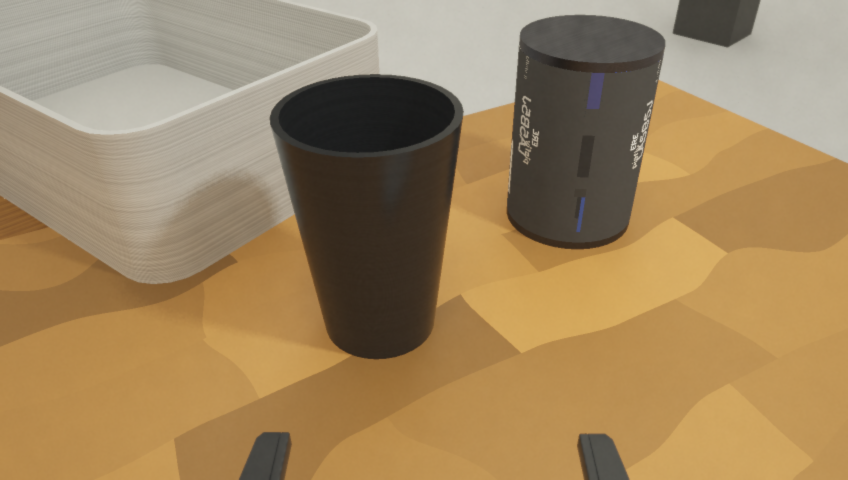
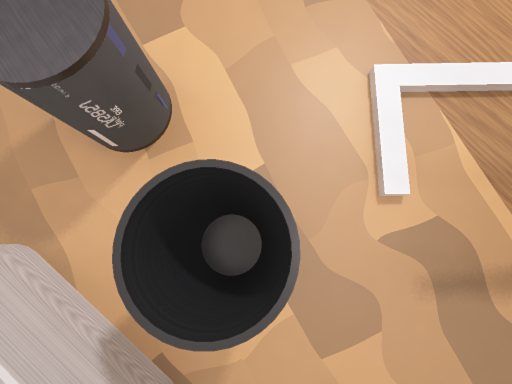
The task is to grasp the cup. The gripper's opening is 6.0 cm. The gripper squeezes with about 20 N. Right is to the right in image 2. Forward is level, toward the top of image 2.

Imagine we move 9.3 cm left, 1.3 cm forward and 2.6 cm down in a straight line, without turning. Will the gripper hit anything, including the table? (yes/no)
no
